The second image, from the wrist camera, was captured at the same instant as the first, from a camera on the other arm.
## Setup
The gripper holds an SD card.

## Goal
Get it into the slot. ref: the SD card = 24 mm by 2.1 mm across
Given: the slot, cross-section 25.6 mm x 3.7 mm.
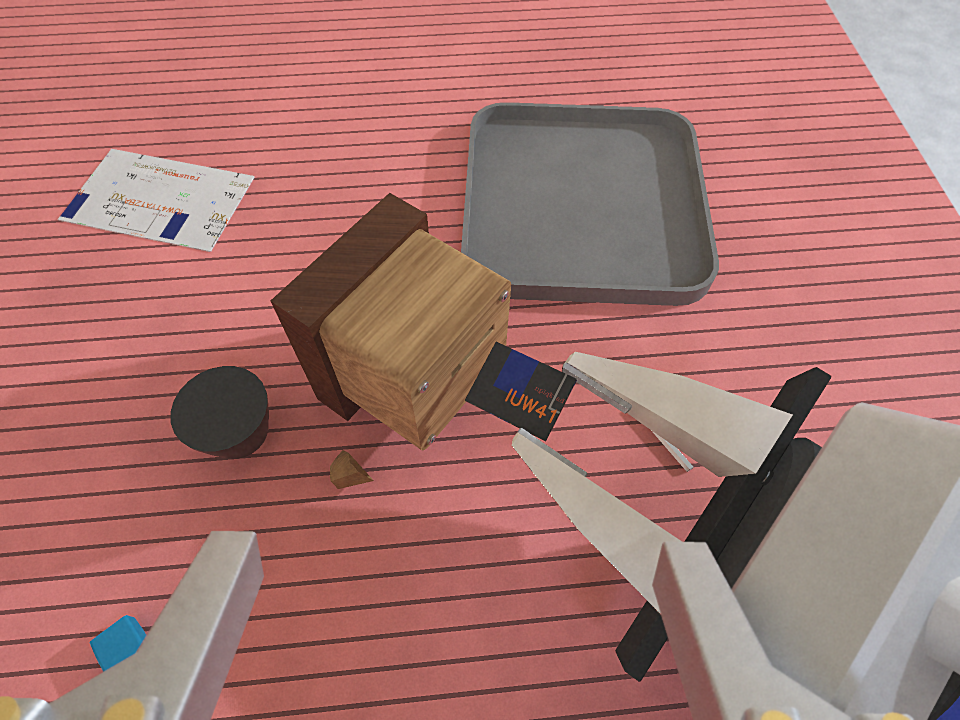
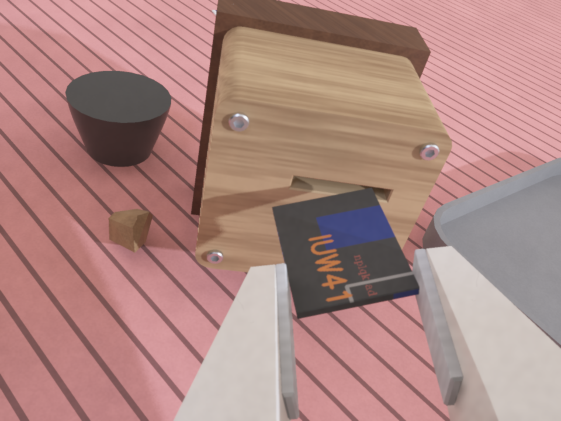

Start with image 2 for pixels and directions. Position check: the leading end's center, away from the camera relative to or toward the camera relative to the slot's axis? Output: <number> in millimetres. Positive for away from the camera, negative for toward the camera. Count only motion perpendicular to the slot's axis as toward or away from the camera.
-4
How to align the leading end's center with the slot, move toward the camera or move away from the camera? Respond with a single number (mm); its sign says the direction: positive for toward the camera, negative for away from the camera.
-4
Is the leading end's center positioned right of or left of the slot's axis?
Left
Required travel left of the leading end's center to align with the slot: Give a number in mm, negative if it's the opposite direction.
-5
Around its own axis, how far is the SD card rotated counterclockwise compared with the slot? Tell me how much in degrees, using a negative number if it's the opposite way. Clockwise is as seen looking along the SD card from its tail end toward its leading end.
+18.3
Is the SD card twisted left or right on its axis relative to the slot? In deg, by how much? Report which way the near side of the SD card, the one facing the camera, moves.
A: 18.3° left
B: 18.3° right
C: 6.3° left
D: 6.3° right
A
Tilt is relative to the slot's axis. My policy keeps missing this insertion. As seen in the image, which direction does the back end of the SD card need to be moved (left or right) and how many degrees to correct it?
Left, 6.9 degrees
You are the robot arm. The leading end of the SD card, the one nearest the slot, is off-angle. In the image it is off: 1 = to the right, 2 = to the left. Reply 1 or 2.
2
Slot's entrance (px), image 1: (473, 350)
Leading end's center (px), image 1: (480, 371)
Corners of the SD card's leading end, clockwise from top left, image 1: (495, 341), (496, 342), (465, 401), (464, 400)
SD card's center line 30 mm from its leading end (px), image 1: (556, 407)
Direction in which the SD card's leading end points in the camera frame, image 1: [-0.87, -0.42, 0.28]
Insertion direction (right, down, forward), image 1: [-0.80, -0.52, 0.29]
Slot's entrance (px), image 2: (341, 189)
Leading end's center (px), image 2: (322, 200)
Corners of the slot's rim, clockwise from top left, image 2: (293, 176), (391, 190), (386, 201), (290, 188)
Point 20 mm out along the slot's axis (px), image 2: (352, 245)
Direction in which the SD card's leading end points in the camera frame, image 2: [-0.16, -0.63, 0.76]
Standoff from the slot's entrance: 8 mm
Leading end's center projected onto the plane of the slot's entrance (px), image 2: (319, 179)
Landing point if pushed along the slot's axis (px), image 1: (462, 359)
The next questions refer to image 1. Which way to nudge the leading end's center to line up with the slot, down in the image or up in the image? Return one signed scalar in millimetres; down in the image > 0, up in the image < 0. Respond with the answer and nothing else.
-5
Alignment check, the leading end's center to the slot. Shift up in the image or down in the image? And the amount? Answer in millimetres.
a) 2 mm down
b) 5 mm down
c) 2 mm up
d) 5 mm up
d
